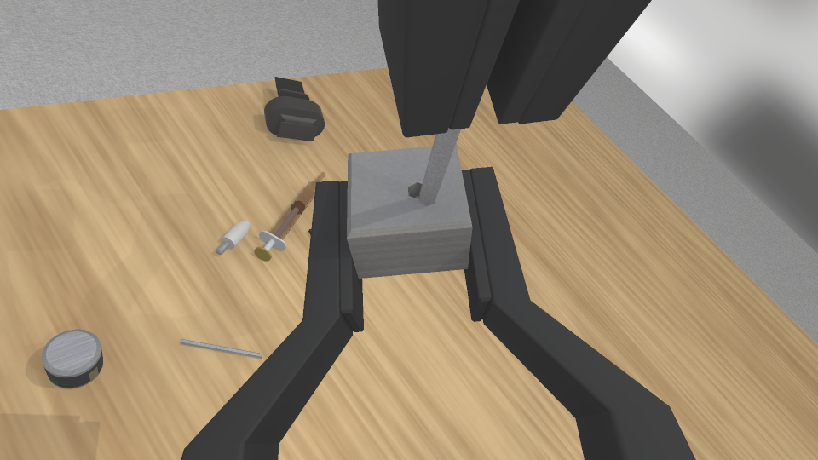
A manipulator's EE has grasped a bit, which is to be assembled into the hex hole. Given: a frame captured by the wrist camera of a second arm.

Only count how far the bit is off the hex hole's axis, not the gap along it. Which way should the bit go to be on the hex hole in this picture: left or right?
left

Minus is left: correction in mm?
-1.7 mm

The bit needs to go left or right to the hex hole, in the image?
Left

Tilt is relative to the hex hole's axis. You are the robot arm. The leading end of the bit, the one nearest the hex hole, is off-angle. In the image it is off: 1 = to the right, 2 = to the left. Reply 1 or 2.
2

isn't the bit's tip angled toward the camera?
no

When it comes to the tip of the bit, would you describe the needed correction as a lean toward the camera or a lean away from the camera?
Toward

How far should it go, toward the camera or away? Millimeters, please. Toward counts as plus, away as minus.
-2.5 mm

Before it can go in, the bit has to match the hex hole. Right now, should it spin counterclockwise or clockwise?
counterclockwise
